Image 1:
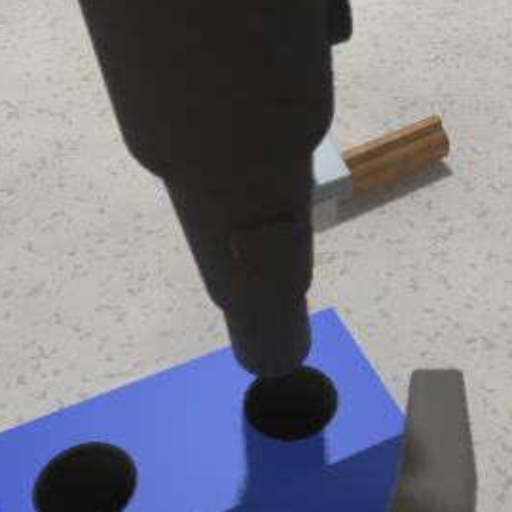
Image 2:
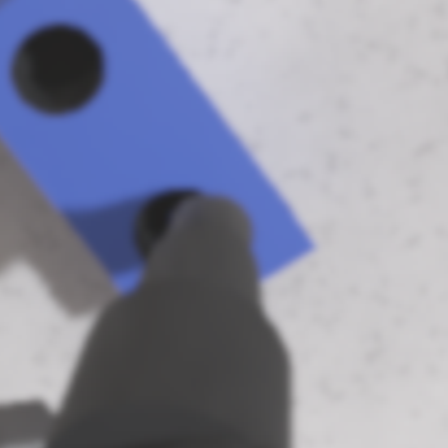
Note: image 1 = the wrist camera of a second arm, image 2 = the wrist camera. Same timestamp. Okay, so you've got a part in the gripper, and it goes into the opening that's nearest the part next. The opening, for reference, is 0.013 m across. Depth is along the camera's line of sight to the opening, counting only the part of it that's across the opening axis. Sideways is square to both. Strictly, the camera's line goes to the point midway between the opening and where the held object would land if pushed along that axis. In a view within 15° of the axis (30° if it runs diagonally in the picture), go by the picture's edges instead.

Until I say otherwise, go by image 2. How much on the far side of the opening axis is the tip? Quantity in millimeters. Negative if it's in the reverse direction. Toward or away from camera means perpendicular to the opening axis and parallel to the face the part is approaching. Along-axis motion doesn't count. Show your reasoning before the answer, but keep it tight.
Image 2: tip at (211, 230), opening at (180, 231)
Image 1: tip at (272, 344), opening at (290, 401)
Let g be the gap along the axis, d the offset away from image 2's camera, and s the offset to the right in image 2
s ≈ 4.1 mm
In image 2 it looks 1.2 mm out along the axis: 0.33 g + 0.94 d - 0.03 s = 1.2
In image 1 it looks 8.3 mm out along the axis: 0.61 g + 0.08 d + 0.79 s = 8.3
Solving: g = 8.5 mm, d = -1.6 mm
Final answer: -1.6
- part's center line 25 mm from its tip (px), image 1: (253, 242)
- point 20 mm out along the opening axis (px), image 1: (283, 308)
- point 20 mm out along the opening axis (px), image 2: (196, 278)
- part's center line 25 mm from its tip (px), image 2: (199, 294)
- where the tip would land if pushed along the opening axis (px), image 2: (204, 212)
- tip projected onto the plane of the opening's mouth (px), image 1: (276, 381)
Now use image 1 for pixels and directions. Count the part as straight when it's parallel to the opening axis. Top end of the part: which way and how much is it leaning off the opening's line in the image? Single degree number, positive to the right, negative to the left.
-2°
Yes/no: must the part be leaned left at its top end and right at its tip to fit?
no
